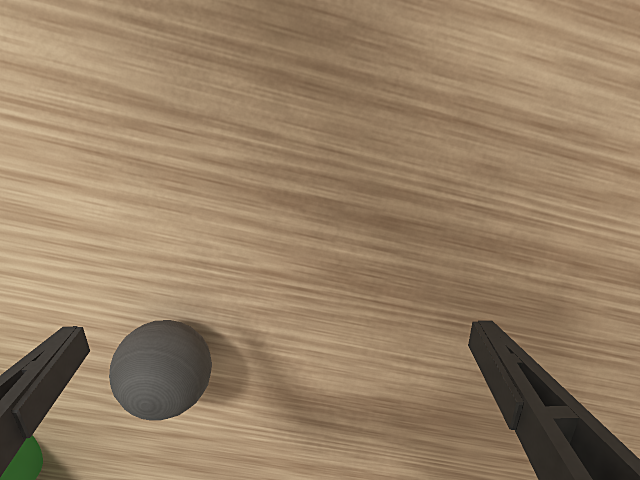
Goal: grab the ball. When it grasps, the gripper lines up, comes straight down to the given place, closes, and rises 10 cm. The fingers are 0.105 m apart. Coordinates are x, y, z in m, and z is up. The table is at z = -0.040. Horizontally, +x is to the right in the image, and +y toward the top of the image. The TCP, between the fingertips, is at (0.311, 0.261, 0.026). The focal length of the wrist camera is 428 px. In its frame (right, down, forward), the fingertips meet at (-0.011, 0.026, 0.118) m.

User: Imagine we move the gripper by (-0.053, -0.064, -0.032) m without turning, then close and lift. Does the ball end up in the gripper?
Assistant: No.

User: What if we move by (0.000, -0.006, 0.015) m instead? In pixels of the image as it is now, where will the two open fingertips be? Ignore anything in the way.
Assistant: (63, 397) and (486, 390)

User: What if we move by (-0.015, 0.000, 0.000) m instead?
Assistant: (32, 339) and (415, 333)

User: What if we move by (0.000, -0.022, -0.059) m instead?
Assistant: (166, 288) and (415, 285)

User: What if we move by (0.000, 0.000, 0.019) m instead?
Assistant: (48, 392) and (496, 385)

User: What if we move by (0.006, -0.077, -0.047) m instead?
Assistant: (190, 408) and (422, 404)

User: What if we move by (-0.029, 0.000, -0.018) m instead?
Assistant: (20, 301) and (359, 296)

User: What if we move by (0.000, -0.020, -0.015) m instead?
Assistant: (124, 358) and (445, 353)
